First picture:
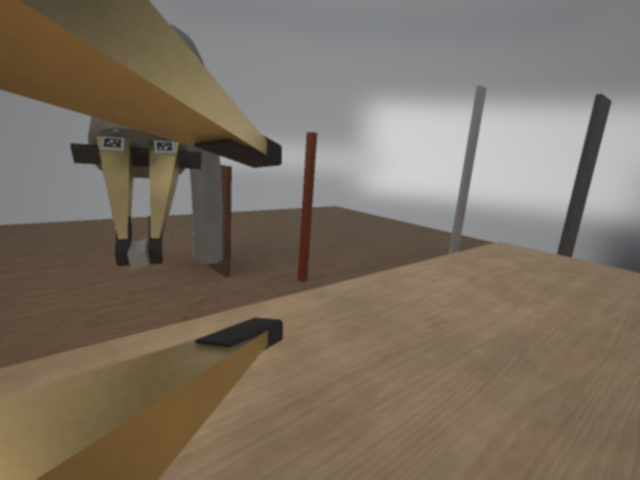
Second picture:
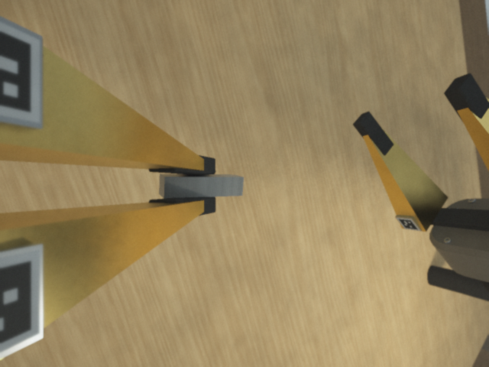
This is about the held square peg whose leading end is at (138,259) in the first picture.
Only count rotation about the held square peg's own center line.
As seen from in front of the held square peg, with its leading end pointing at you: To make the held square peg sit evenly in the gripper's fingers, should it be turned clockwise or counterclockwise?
Clockwise
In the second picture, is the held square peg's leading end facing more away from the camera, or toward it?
Away
